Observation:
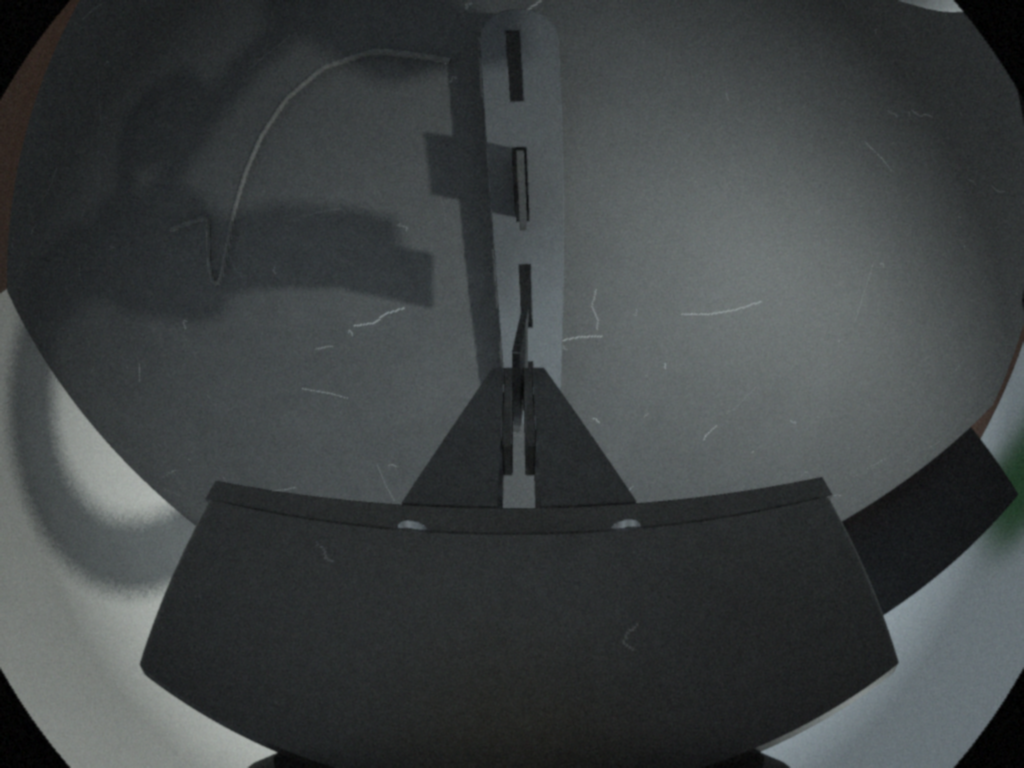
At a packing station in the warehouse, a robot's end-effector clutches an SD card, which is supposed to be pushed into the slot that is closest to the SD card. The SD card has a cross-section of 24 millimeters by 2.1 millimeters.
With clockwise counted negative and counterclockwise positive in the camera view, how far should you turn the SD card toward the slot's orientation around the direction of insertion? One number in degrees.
+2°

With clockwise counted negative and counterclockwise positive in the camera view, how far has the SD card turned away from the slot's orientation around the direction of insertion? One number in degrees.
-2°

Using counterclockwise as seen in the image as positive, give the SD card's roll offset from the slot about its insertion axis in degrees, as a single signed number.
-2

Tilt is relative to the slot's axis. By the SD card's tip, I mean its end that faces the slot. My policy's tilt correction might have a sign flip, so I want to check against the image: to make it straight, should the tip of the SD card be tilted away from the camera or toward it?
The tip should be tilted toward the camera.

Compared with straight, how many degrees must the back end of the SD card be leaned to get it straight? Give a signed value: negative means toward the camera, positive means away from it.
+6°

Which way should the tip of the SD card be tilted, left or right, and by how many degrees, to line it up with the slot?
Left, 5 degrees

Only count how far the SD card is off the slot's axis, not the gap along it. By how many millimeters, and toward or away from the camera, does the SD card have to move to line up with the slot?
5.9 mm toward the camera.

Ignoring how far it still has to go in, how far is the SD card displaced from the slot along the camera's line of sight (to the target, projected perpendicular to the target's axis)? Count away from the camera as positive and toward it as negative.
+5.9 mm

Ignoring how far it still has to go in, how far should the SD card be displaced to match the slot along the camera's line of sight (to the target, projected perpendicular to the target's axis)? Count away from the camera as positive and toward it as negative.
-5.9 mm

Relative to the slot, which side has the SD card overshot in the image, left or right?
Left

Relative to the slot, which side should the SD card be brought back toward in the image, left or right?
Right
